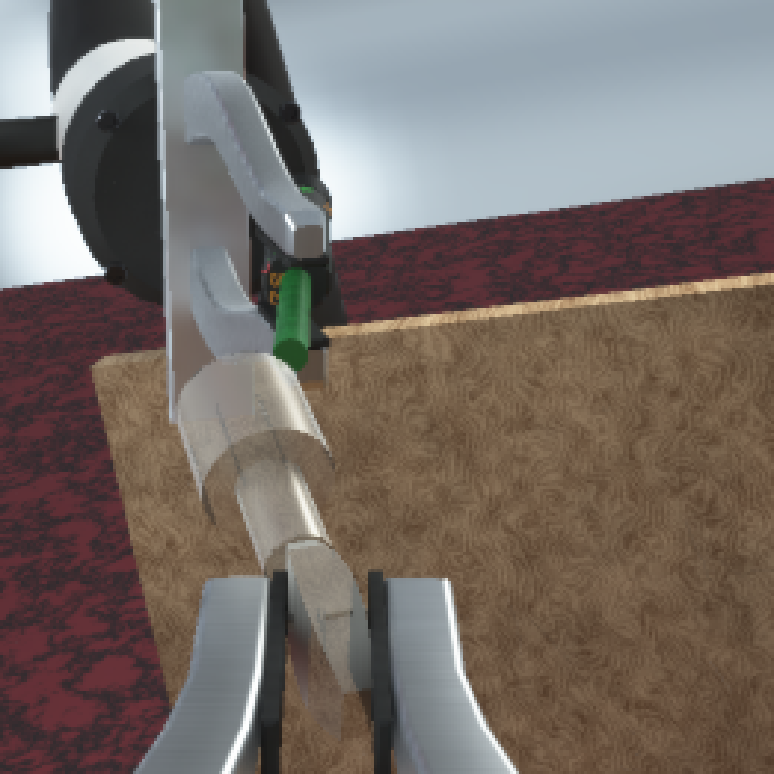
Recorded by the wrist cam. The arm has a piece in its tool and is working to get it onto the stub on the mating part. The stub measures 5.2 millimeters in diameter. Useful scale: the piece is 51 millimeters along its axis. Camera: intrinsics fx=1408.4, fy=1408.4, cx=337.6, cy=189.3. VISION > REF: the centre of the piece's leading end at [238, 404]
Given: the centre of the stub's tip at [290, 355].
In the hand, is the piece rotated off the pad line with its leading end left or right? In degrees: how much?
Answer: Left, 16 degrees
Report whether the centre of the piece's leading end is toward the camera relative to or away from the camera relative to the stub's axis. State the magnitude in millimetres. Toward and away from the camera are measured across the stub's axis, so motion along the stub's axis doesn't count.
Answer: Toward, 1.4 mm
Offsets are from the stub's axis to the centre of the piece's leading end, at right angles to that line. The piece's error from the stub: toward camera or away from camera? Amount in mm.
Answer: Toward camera, 1.4 mm.
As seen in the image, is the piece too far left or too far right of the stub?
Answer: Too far left
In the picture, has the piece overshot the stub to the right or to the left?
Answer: It has overshot to the left.
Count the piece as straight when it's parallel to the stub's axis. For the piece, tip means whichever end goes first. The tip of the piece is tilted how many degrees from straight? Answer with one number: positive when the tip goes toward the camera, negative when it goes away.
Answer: +11°
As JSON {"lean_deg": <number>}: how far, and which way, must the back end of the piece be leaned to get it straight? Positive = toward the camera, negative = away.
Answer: {"lean_deg": 11}
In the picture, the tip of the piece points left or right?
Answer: left
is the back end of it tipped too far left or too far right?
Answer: right
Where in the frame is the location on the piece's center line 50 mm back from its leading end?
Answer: [352, 703]
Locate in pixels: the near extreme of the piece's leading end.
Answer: [248, 350]
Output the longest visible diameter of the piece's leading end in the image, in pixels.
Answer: 128 px
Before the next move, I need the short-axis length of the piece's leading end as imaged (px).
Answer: 100 px
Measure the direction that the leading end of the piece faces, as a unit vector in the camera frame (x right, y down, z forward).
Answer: [-0.28, -0.45, 0.85]
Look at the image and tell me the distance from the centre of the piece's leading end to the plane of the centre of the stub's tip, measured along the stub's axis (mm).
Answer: 22.2 mm
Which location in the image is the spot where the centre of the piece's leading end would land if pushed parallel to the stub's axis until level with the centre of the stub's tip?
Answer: [248, 341]
